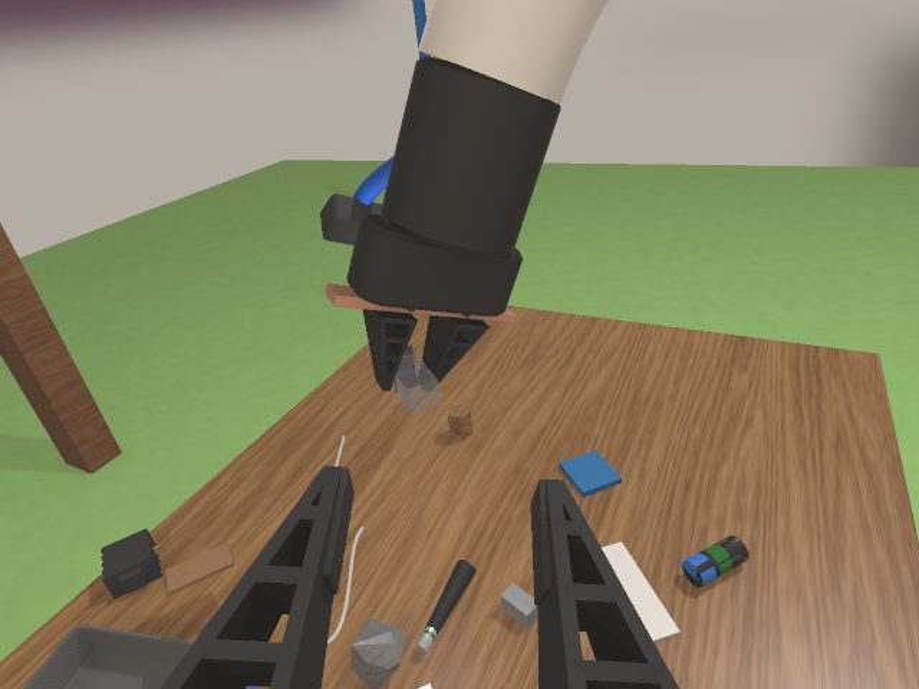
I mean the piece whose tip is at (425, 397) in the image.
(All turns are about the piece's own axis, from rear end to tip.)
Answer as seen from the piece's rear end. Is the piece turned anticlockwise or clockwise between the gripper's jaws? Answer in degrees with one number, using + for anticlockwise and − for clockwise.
-23
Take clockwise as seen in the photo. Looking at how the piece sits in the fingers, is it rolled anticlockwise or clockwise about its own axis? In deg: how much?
23 degrees anticlockwise
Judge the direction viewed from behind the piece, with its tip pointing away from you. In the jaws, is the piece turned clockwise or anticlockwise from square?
clockwise
